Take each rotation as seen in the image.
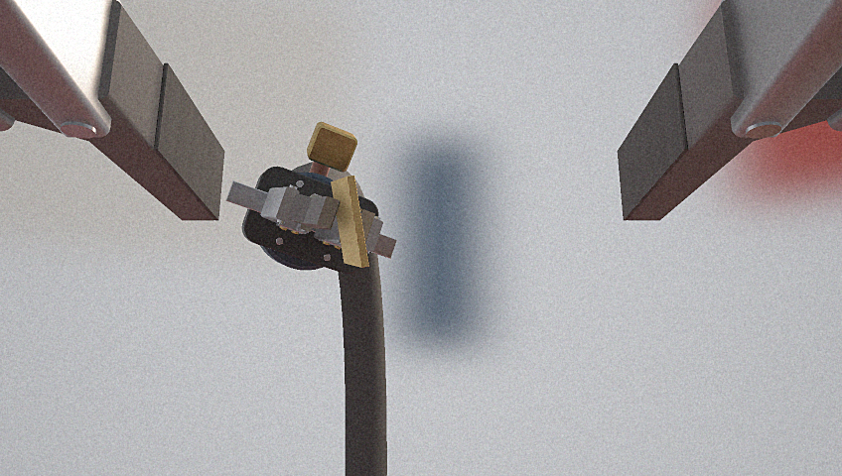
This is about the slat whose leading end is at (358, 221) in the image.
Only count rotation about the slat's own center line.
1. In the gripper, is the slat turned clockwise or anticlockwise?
anticlockwise

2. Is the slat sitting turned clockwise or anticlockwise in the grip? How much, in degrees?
29° anticlockwise

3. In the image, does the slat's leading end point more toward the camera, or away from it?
toward
